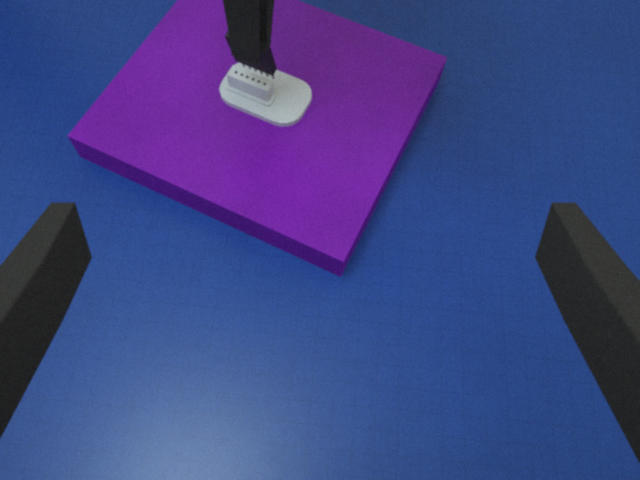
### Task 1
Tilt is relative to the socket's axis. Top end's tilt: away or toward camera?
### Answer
toward
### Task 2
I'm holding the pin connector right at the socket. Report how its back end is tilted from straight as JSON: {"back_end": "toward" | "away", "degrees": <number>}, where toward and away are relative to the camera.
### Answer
{"back_end": "toward", "degrees": 13}
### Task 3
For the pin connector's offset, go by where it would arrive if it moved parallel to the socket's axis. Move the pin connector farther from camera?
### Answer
Yes
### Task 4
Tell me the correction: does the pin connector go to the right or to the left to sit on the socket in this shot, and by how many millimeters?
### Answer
To the left, 4.8 millimeters
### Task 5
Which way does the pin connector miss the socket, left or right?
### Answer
right
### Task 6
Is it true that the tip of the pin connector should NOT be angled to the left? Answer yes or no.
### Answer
no
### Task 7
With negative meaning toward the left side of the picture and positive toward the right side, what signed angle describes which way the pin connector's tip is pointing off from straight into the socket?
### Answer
+8°
